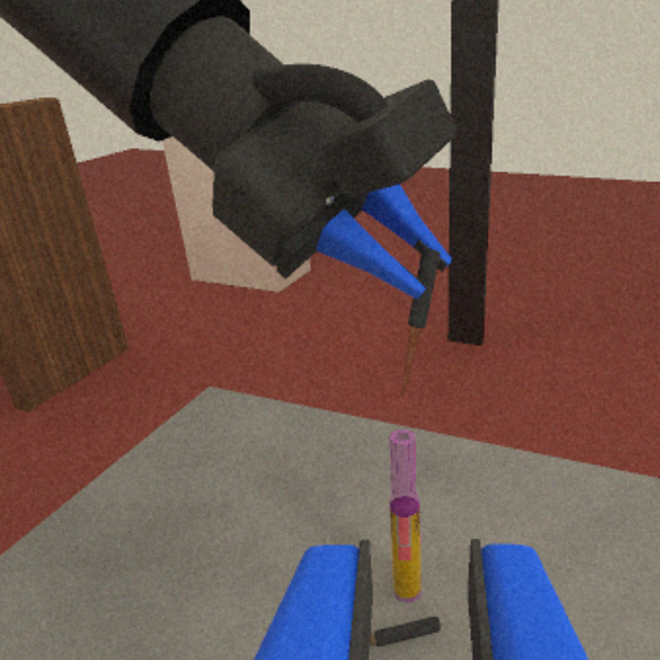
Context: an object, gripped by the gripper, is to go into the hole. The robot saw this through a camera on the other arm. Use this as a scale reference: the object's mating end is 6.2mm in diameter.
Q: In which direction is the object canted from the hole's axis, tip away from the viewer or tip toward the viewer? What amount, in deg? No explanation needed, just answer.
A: toward, 16°
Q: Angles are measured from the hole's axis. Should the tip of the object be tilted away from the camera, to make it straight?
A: Yes
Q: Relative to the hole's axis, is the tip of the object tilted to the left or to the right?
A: left
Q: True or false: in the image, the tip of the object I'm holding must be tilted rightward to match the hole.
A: True
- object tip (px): (402, 399)
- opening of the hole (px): (402, 436)
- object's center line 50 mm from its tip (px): (421, 299)
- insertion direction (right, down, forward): [0.02, 0.86, 0.51]
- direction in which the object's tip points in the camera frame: [-0.19, 0.95, 0.24]
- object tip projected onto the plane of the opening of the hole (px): (403, 436)
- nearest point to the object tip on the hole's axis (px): (401, 399)
